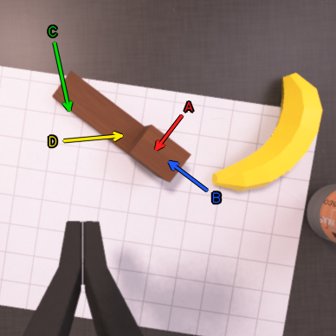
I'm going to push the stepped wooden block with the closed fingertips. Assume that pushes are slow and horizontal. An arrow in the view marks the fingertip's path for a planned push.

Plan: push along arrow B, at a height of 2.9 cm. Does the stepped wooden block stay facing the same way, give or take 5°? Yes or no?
Yes
